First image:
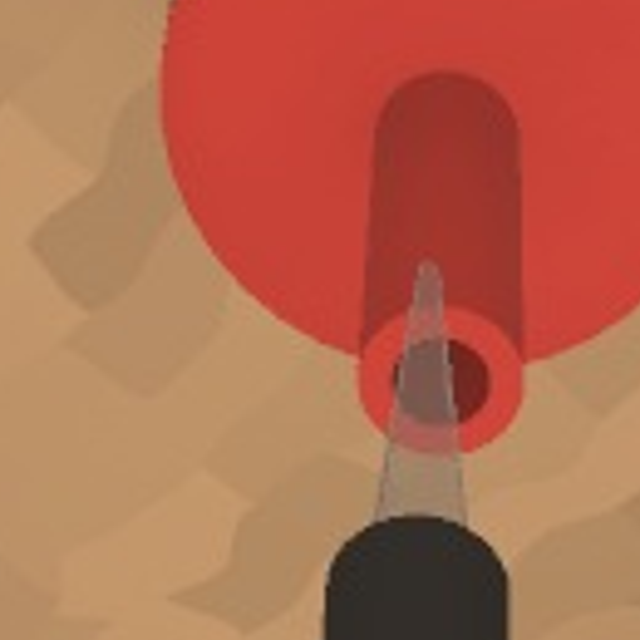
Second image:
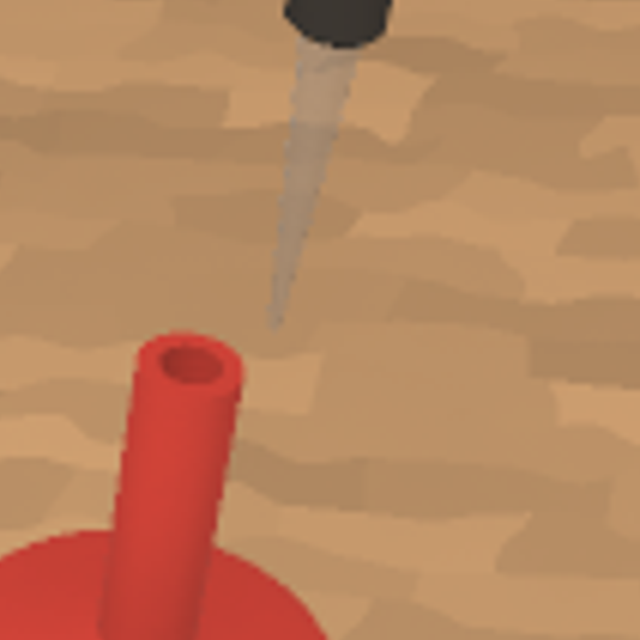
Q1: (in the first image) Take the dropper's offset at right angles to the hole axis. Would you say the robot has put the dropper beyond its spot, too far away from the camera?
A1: No
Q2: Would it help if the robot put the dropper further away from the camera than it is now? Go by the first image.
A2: Yes
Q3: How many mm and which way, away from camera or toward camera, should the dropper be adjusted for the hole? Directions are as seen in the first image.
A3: 10.1 mm away from the camera.
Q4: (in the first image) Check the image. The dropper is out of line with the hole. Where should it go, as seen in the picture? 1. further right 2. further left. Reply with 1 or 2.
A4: 1
